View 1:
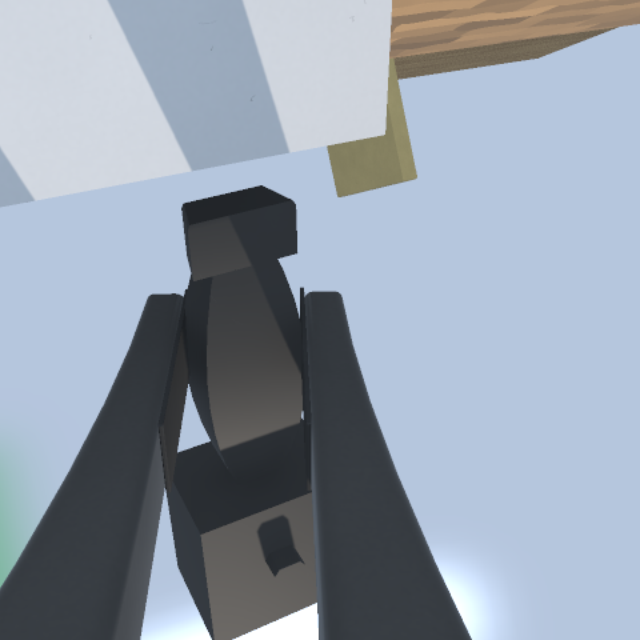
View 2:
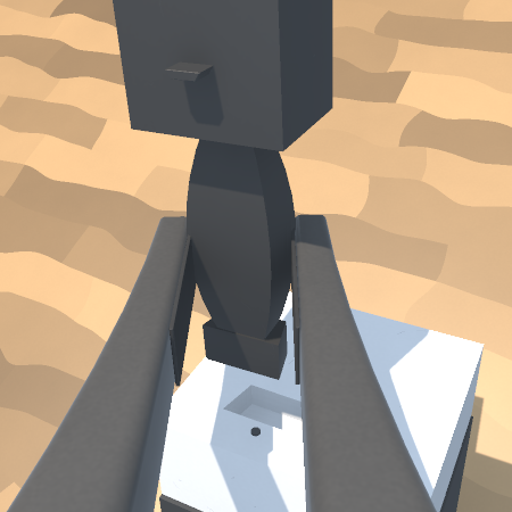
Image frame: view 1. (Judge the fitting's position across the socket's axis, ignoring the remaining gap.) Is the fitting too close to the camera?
No.
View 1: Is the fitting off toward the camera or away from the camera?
away from the camera
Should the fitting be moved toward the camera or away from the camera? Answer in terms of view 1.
toward the camera
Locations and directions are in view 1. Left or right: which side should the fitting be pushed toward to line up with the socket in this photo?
left
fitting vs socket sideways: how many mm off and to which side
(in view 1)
4.2 mm, right
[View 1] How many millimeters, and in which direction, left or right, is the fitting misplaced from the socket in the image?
4.2 mm, right
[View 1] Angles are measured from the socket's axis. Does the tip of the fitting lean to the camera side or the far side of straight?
It leans to the camera side, by 1.6°.
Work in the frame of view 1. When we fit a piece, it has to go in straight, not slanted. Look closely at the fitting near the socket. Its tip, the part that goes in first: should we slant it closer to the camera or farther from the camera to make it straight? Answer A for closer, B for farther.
B
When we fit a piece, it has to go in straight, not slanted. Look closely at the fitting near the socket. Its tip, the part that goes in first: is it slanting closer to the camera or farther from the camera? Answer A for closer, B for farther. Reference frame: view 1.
A
